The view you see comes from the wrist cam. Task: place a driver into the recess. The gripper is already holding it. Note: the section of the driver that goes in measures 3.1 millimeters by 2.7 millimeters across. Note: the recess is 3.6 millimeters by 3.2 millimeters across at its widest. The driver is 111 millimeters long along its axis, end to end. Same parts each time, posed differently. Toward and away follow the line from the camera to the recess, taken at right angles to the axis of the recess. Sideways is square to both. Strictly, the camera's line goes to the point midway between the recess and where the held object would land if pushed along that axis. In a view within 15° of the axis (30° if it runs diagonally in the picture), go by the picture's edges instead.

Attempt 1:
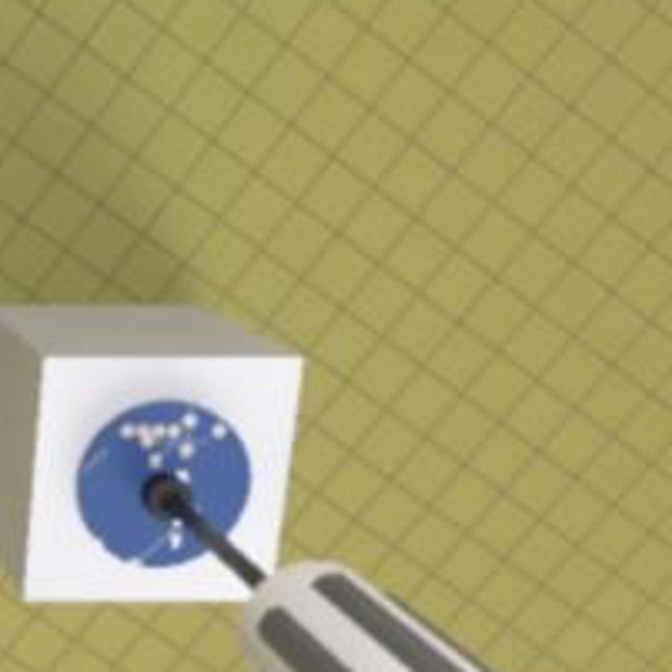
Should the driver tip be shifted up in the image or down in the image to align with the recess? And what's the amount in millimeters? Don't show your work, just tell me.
0 mm
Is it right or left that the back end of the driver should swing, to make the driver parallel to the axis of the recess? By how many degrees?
0 degrees
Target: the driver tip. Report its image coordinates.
[178, 508]
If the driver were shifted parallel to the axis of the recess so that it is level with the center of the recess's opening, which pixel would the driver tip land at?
[170, 501]
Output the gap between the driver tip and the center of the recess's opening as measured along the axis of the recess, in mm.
4

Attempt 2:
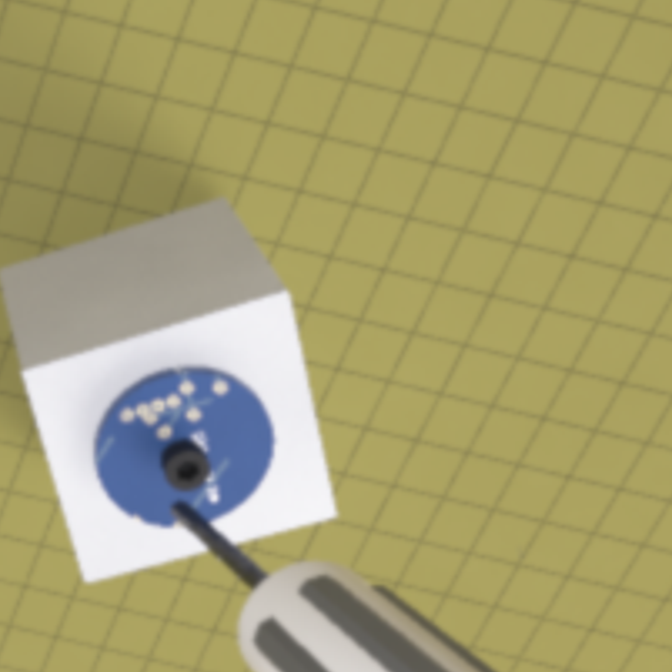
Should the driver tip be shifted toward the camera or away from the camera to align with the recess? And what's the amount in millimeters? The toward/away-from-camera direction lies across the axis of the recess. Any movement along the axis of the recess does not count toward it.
2 mm toward
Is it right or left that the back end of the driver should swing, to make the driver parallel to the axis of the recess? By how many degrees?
11 degrees left
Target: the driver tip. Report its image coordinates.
[179, 508]
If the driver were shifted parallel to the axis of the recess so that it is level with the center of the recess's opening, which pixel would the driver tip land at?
[172, 491]
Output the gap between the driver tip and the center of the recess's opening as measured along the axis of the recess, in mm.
6

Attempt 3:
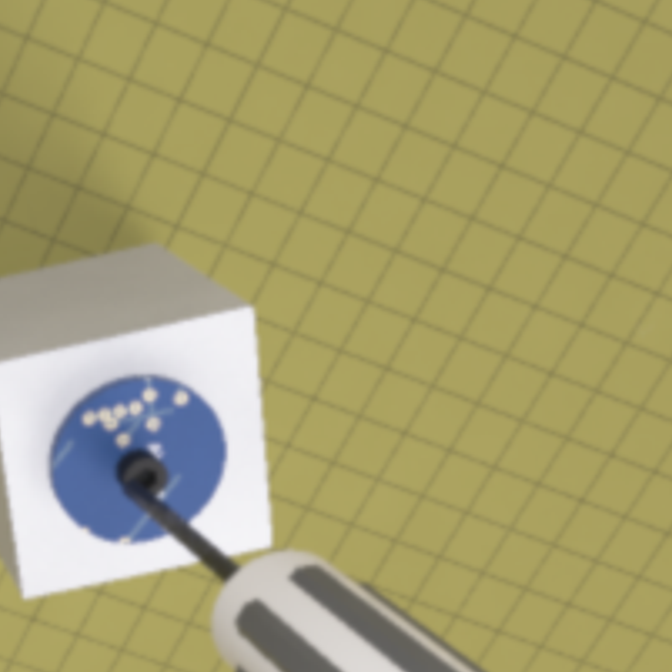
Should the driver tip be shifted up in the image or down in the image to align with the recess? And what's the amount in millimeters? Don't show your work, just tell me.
1 mm up
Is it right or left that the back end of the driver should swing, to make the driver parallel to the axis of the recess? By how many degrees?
4 degrees left
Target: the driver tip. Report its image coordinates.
[130, 487]
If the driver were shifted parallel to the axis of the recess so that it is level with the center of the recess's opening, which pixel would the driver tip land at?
[127, 483]
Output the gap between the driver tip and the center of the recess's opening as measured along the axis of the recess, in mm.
2
